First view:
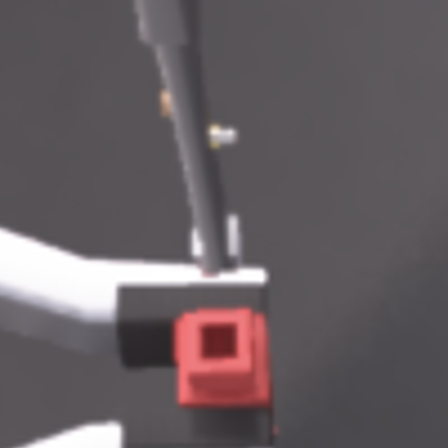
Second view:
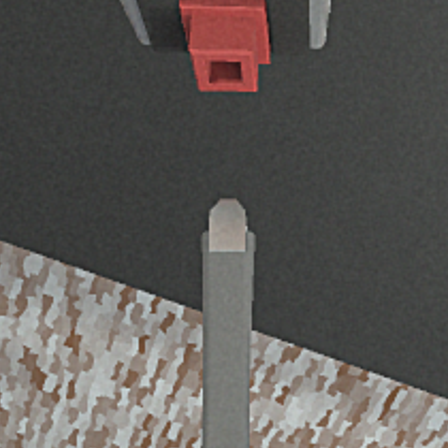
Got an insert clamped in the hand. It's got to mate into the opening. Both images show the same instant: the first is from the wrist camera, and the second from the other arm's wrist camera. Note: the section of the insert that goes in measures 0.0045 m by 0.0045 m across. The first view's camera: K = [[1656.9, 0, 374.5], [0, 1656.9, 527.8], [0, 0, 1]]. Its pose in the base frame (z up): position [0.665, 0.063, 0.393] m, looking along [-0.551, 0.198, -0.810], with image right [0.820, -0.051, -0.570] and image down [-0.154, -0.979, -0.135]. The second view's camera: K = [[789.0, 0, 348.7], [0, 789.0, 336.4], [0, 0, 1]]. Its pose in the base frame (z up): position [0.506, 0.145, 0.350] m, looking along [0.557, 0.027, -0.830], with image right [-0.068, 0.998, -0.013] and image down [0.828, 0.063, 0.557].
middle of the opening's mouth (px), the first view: (218, 341)
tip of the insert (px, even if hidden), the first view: (221, 268)
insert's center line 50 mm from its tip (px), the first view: (171, 11)
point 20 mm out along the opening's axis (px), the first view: (204, 278)
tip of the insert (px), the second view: (229, 202)
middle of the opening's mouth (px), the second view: (224, 73)
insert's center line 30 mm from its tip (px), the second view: (225, 424)
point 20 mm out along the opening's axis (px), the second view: (216, 200)
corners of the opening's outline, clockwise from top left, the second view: (204, 61), (239, 62), (243, 84), (209, 84)
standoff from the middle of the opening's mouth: 19 mm
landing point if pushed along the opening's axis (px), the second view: (235, 82)
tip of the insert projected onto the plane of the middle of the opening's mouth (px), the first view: (233, 330)
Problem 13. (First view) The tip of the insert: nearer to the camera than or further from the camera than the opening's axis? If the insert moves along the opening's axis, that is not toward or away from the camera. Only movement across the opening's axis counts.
further
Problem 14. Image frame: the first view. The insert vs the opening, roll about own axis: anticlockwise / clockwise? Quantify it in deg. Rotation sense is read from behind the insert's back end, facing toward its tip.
clockwise, 2 degrees
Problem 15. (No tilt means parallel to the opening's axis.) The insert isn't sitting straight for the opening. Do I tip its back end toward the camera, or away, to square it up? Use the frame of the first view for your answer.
Toward
